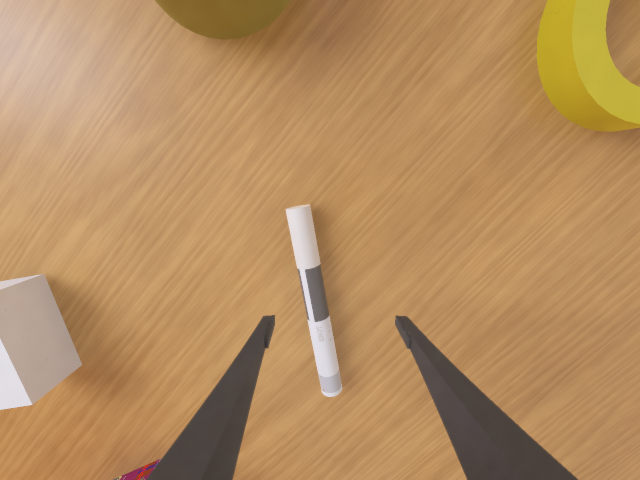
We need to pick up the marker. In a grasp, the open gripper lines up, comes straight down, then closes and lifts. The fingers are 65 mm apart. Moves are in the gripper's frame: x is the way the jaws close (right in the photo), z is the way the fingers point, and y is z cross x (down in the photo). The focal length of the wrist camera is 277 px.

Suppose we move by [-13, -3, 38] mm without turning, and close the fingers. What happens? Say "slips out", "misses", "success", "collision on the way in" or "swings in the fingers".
slips out

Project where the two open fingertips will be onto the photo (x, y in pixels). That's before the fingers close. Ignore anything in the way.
[264, 286] and [361, 287]

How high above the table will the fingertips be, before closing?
13 mm

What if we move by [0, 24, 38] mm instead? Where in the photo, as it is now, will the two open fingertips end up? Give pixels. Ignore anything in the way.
[284, 323] and [377, 323]

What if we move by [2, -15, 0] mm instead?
[277, 293] and [400, 293]
